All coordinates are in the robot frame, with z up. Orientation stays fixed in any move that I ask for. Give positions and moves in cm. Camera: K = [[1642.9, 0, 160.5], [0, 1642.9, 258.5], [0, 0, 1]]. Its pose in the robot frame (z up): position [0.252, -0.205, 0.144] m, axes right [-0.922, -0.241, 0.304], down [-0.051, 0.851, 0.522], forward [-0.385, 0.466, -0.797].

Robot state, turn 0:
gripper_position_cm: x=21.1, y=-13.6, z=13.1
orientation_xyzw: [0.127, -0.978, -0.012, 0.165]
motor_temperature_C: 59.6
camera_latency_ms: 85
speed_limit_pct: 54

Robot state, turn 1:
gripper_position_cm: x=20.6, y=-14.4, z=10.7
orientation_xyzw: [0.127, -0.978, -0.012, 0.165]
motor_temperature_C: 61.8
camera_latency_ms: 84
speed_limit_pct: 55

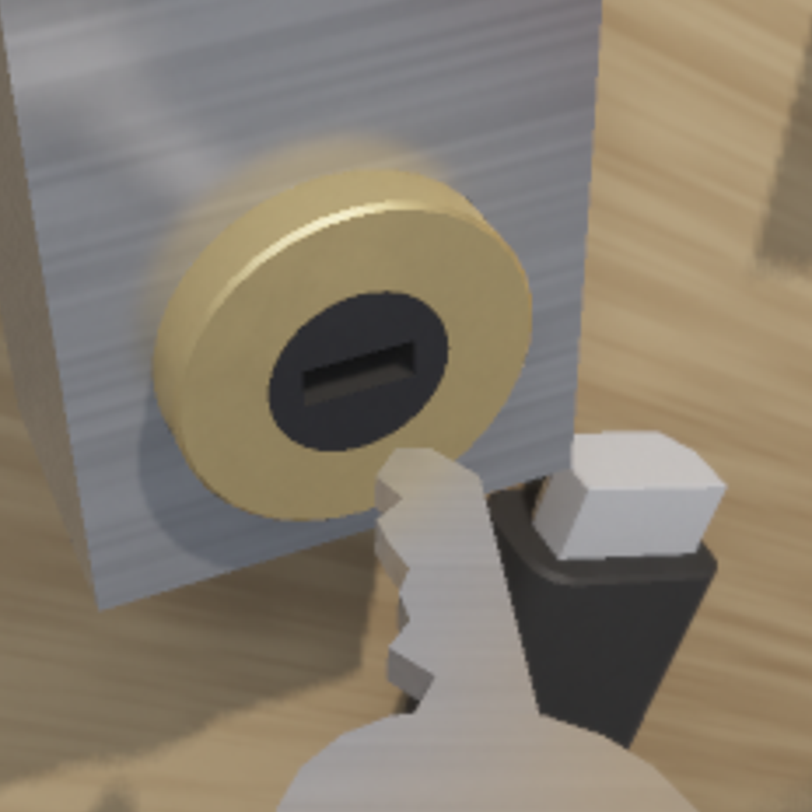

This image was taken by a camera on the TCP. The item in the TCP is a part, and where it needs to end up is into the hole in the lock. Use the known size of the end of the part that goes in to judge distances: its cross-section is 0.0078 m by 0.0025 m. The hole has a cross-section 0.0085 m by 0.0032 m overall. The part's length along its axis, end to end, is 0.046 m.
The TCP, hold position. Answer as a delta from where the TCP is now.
x=0.0, y=0.0, z=0.0
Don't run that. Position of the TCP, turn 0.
x=21.1, y=-13.6, z=13.1
